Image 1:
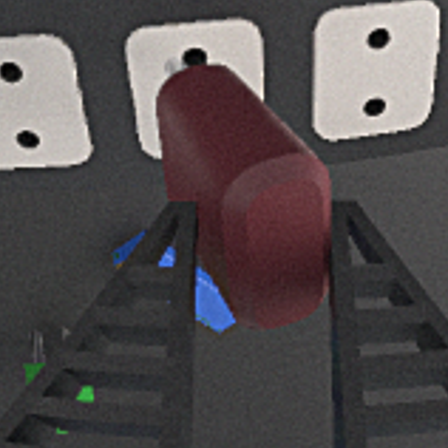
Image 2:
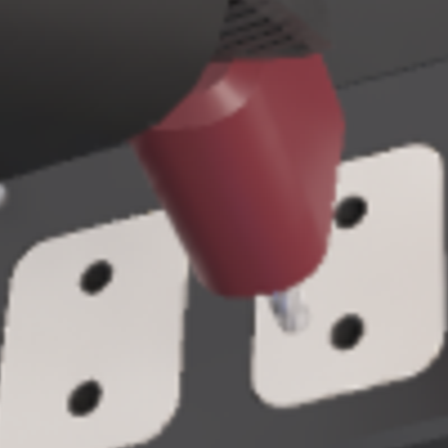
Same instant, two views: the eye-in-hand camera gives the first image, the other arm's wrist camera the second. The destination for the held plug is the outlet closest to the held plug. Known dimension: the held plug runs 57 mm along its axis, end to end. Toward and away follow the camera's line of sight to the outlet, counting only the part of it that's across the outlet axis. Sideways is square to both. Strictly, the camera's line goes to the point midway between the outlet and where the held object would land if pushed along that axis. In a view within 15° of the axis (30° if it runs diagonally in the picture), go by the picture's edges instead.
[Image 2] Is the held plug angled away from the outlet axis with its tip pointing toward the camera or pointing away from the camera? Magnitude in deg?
away, 5°
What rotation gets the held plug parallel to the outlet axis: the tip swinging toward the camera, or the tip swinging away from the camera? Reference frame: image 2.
toward
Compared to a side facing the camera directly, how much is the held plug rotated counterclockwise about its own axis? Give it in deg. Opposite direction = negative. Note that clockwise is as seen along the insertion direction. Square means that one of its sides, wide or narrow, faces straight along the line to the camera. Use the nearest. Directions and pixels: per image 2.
-24
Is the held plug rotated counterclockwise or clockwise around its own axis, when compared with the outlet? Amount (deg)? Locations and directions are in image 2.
clockwise, 1°
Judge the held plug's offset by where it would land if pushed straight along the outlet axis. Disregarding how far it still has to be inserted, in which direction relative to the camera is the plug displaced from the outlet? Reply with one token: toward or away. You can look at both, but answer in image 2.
away
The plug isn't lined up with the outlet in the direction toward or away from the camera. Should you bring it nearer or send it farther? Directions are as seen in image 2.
Nearer
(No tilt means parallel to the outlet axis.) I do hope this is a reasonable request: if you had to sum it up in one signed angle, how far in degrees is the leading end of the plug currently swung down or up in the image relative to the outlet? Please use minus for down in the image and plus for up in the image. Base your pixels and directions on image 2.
-17°
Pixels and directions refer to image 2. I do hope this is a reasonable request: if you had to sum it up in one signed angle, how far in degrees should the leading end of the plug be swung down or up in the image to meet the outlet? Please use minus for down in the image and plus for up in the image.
+17°
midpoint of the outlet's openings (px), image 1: (198, 94)
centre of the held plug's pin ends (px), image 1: (177, 105)
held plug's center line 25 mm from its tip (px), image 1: (215, 160)
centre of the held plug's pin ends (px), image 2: (303, 265)
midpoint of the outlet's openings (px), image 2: (348, 271)
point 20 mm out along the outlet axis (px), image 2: (274, 216)
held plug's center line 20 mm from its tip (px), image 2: (268, 183)
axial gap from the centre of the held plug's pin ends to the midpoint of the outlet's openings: 4.0 mm
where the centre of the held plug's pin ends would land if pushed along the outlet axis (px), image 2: (318, 276)
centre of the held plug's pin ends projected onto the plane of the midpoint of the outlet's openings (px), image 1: (176, 94)
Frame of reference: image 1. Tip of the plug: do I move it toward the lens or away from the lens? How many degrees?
Toward the lens, 10°
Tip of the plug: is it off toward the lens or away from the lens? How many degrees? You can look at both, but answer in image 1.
Away from the lens, 10°
